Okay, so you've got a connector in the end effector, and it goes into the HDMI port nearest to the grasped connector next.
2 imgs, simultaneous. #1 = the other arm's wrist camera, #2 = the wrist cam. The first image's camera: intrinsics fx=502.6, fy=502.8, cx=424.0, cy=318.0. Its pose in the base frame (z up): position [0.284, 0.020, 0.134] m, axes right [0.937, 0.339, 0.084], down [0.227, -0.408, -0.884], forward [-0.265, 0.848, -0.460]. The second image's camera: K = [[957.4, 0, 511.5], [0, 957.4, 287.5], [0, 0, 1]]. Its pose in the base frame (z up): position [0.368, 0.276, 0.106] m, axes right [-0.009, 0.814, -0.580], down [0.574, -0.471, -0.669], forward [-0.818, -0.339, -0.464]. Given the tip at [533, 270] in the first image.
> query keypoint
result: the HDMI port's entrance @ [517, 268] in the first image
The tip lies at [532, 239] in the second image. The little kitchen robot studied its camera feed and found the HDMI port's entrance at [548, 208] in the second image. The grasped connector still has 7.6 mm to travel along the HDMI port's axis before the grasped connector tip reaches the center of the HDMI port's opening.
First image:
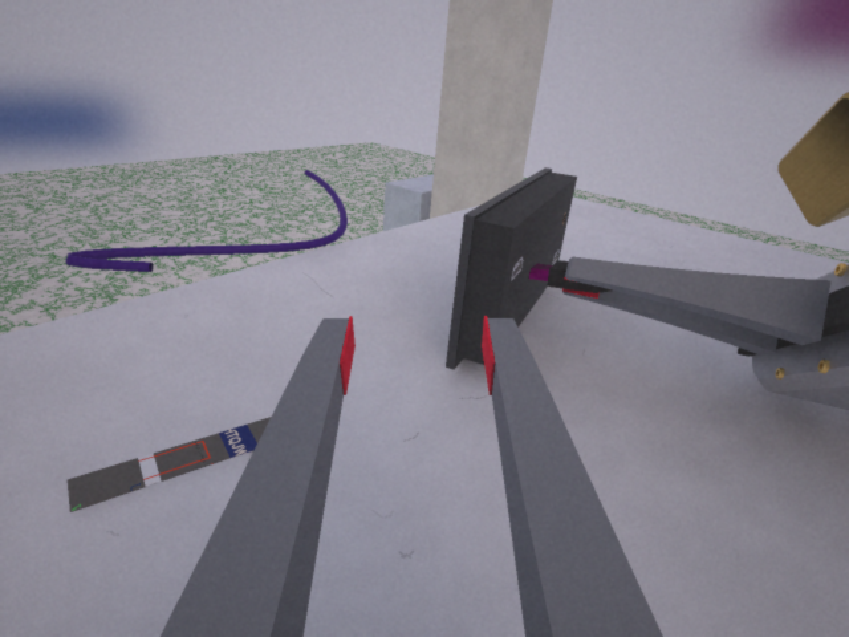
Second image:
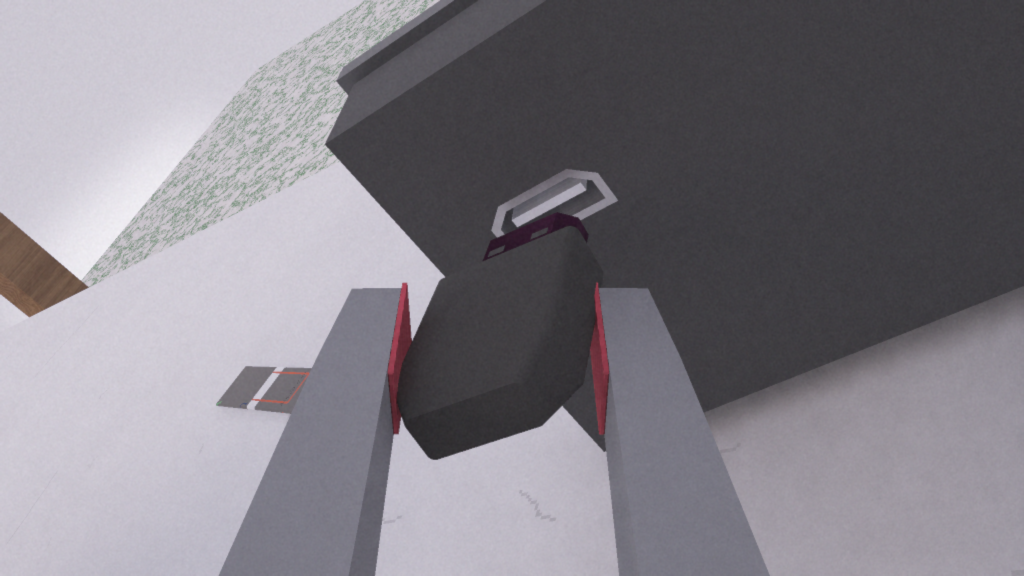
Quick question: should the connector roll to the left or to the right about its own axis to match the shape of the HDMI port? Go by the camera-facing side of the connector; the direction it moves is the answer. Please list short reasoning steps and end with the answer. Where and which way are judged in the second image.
Across its tip, its midline runs from [523, 225] to [540, 253]
Matched to the HDMI port, that would run from [522, 225] to [542, 252]
So it's rolled about 5° to the right
Answer: left
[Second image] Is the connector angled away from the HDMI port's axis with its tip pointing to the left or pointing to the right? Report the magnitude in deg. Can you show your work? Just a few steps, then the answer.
Tip at [532, 239]
30 mm back along its center line: [484, 387]
If it were straight, that would be at [509, 409]
The difference has a component of 27.5 px to the left
At about 9.8 px/mm, that's 27.5 / 9.8 = 2.8 mm
Its tail end leans asin(2.8 / 30) = 5° that way, so its tip points to the right
Answer: right, 5°
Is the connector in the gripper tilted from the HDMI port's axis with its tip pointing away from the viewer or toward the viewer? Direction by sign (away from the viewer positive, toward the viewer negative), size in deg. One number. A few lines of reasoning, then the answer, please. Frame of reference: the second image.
If it were straight, the connector would be seen about 36° from end-on
It's seen about 32° from end-on
Its tail end leans 36 - 32 = 4° toward the viewer, so its tip points away from the viewer
Answer: 4
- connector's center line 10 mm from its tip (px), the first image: [555, 273]
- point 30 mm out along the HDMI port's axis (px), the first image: [582, 283]
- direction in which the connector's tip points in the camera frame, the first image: [-0.89, -0.17, 0.42]
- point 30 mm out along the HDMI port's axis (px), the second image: [530, 361]
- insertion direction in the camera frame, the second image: [0.09, -0.62, 0.78]
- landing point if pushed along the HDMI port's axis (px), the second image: [536, 206]
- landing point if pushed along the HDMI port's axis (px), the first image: [517, 266]
